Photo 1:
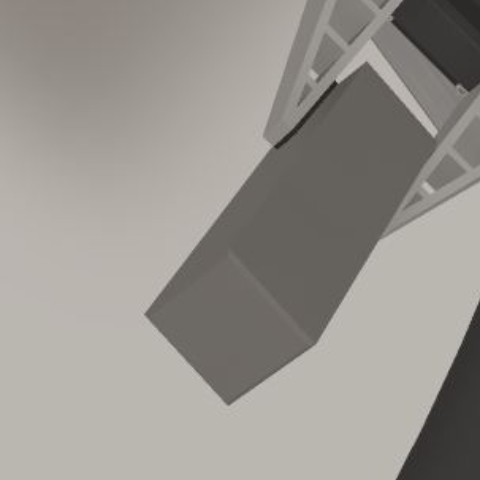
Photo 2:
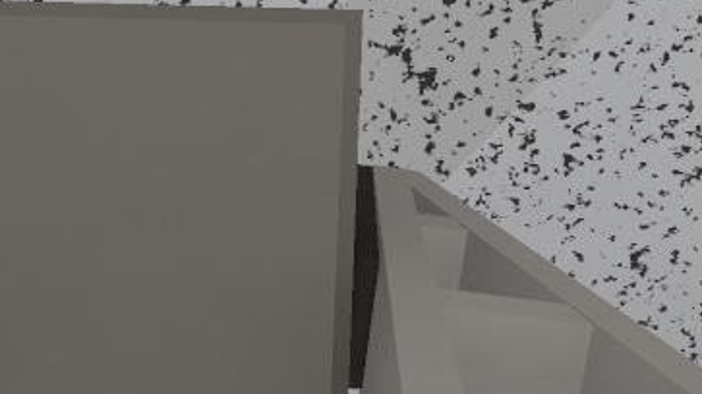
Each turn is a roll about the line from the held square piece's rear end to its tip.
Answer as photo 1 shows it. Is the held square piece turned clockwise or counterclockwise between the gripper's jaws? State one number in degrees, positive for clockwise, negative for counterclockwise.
5

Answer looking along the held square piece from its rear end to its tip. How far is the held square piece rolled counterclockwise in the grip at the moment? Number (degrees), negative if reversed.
5

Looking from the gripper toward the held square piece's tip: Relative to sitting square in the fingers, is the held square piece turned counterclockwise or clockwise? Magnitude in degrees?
5 deg counterclockwise
